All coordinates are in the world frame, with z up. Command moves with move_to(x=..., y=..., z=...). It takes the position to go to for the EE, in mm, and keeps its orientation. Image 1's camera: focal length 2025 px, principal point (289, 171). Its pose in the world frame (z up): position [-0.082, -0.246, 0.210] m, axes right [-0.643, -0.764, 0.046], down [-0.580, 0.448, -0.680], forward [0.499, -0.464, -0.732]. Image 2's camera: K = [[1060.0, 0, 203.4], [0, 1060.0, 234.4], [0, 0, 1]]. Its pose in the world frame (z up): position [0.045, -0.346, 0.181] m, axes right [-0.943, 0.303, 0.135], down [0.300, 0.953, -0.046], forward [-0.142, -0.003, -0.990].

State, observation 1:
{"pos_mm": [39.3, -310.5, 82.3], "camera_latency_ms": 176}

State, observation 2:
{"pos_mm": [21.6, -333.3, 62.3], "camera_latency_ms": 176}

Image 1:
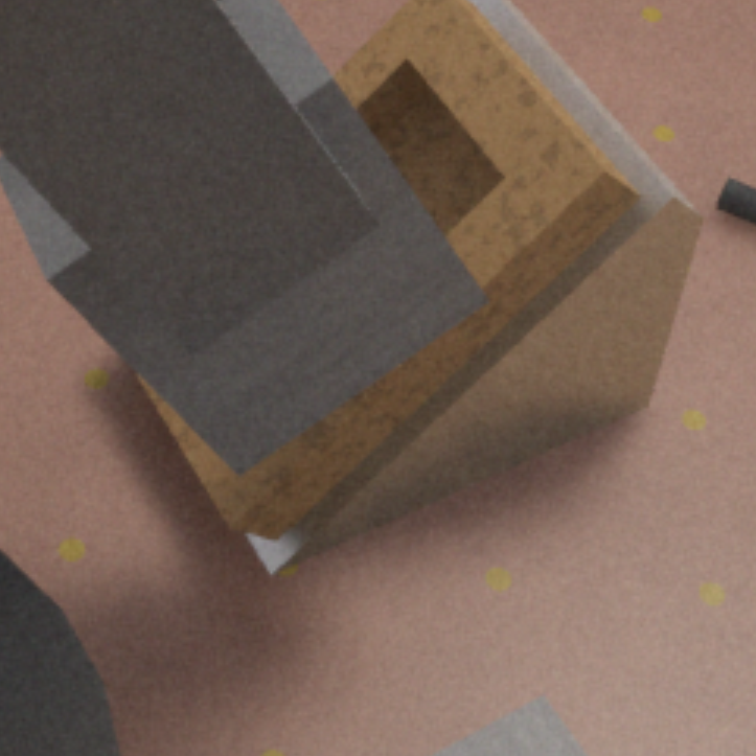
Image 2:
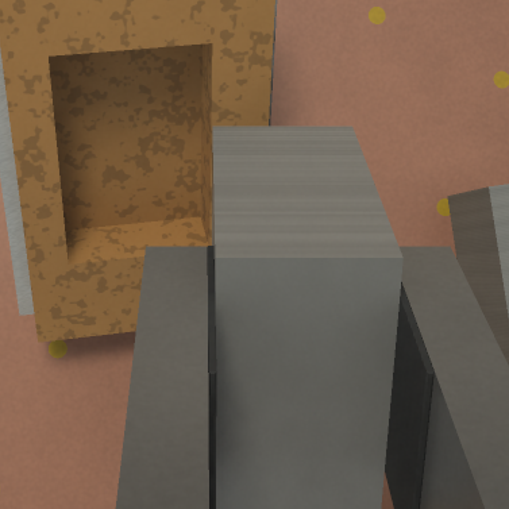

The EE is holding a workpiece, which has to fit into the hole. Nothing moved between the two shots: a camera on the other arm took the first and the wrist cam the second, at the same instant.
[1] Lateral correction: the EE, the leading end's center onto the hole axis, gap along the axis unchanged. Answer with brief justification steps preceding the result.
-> Now at [21.6, -333.3, 62.3]
Move by [16.8, -7.7, 3.7]
x: 21.6 + 16.8 = 38.4
y: -333.3 - 7.7 = -341.0
z: 62.3 + 3.7 = 66.0
=> move_to(x=38.4, y=-341.0, z=66.0)

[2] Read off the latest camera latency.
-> 176 ms

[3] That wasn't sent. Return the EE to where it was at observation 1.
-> move_to(x=39.3, y=-310.5, z=82.3)
